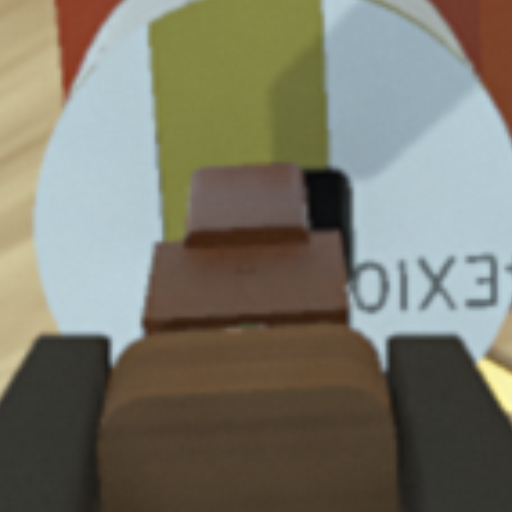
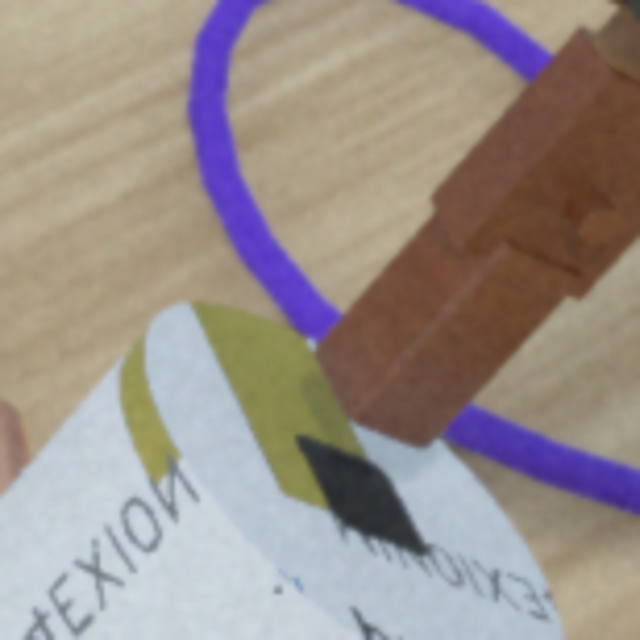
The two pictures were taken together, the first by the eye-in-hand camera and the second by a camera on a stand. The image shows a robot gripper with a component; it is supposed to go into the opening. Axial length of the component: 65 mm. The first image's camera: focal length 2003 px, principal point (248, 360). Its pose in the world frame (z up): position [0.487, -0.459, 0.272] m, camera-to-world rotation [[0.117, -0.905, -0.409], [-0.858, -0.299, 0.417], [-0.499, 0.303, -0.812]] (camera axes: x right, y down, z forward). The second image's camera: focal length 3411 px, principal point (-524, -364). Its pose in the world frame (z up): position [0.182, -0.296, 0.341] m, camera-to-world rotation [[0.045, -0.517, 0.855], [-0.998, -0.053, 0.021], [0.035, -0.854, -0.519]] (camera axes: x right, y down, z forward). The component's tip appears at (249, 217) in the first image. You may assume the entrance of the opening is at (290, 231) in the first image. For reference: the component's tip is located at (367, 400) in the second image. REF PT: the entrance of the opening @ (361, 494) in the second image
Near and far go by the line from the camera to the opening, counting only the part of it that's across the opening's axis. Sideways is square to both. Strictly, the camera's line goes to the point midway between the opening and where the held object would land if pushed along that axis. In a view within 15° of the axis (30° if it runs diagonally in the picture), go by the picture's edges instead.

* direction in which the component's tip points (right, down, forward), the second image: [-0.52, 0.77, 0.37]

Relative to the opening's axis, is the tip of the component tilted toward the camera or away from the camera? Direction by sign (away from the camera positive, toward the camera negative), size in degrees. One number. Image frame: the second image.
0
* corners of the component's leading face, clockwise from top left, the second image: (310, 348), (386, 379), (426, 453), (348, 422)
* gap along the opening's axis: 7.6 mm
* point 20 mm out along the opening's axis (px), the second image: (496, 347)
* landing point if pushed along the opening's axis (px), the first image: (249, 197)
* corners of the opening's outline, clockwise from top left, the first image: (226, 176), (347, 169), (352, 285), (233, 292)

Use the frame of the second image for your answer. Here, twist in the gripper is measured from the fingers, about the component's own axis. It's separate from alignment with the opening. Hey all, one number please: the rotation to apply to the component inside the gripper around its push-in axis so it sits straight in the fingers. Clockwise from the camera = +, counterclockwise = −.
3°

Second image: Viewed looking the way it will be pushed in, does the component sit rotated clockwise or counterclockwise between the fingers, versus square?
counterclockwise
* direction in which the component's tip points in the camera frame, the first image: [0.00, -0.32, 0.95]
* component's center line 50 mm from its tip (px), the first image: (248, 397)
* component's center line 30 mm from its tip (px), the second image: (573, 172)
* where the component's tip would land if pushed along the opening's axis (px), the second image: (318, 455)

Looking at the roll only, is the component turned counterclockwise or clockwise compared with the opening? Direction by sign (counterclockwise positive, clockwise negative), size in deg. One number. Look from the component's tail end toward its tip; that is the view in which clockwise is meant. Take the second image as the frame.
0
